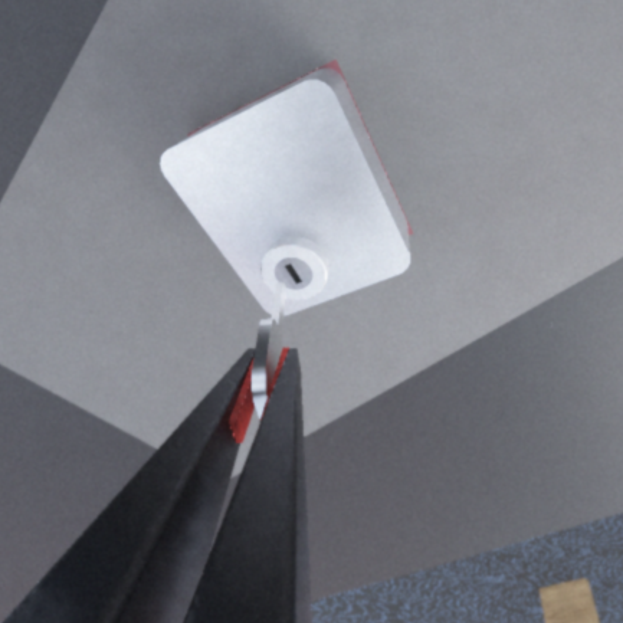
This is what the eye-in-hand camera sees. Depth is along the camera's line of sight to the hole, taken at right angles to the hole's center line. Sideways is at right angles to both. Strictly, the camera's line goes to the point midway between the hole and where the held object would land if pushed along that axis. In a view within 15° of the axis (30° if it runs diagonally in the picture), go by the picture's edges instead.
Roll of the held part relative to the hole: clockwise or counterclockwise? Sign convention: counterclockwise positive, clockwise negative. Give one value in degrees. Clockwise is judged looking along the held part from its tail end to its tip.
-23
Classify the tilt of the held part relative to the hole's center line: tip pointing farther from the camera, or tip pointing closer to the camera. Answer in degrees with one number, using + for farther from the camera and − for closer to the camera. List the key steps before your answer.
If it were straight, the held part would be seen about 36° from end-on
It's seen about 41° from end-on
Its tail end leans 41 - 36 = 5° farther from the camera, so its tip points closer to the camera
Answer: -5
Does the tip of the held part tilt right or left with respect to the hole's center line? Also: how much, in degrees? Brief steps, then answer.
Tip at [282, 286]
30 mm back along its center line: [274, 349]
If it were straight, that would be at [260, 341]
The difference has a component of 16.2 px right
At about 3.38 px/mm, that's 16.2 / 3.38 = 4.8 mm
Its tail end leans asin(4.8 / 30) = 9° that way, so its tip points left
Answer: Left, 9°
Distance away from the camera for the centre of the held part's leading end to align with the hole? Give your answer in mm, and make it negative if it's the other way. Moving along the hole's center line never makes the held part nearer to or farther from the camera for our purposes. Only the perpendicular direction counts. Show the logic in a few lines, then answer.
Tip at [282, 286], hole at [293, 273]
Gap along the axis ≈ 5.8 mm
Pushed straight in, it lands at [285, 277]
Its miss has a component of 6.3 px farther from the camera
Scale that way ≈ 2.23 px/mm
Offset = 6.3 / 2.23 = 2.8 mm
Answer: -2.8
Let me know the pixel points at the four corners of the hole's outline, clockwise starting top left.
[284, 265], [290, 263], [302, 281], [296, 284]
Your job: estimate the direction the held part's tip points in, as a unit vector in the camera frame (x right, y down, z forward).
[-0.12, -0.65, 0.75]
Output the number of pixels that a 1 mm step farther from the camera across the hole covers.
2.2
